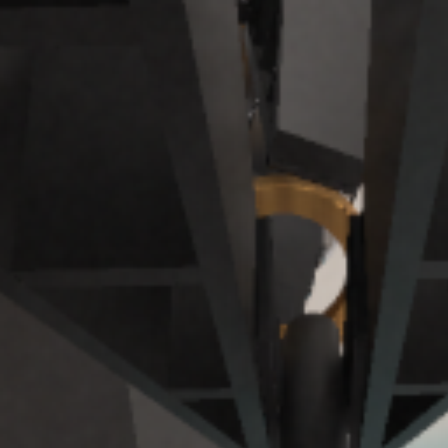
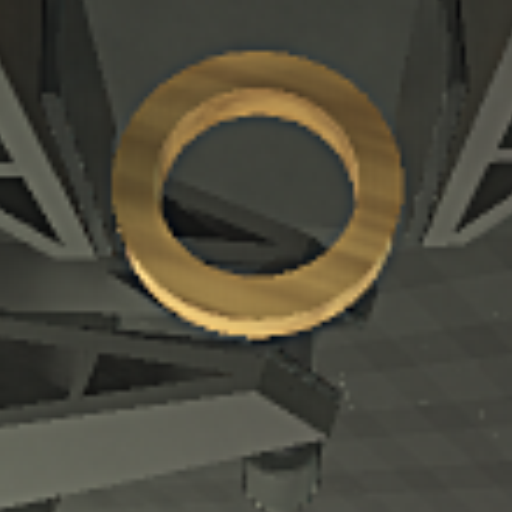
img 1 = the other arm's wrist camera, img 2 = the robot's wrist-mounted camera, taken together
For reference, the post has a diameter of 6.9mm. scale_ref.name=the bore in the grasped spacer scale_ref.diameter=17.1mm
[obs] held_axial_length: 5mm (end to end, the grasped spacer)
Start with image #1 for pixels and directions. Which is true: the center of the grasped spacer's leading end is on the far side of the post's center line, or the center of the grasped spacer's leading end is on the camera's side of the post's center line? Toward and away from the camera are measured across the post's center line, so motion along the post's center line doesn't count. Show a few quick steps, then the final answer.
Image #1: leading end at [283, 278], post at [312, 339]
Image #2: leading end at [258, 203], post at [285, 292]
Let g be the gap along the axis, d the offset away from image #1's camera, and s the offset to the right in image #1
s ≈ -3.7 mm
In image #1 it looks 7.9 mm out along the axis: 0.4 g - 0.92 d - 0.04 s = 7.9
In image #2 it looks -2.6 mm across the axis (right is positive): 0.96 d - 0.27 s = -2.6
Solving: g = 10.8 mm, d = -3.7 mm
Final answer: Camera's side

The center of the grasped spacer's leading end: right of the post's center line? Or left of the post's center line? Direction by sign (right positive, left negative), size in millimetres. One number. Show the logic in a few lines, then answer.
Leading end at [283, 278], post at [312, 339]
Gap along the axis ≈ 11.1 mm
Pushed straight on, it lands at [281, 310]
Its miss has a component of 30.7 px left
Scale that way ≈ 8.31 px/mm
Offset = 30.7 / 8.31 = 3.7 mm
Final answer: -3.7
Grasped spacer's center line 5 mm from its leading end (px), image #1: [283, 265]
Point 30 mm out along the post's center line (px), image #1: [310, 257]
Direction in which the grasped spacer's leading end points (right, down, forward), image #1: [0.01, 0.45, -0.89]
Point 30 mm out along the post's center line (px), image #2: [288, 164]
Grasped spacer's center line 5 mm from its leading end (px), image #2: [257, 180]
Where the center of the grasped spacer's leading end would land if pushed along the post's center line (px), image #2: [259, 246]
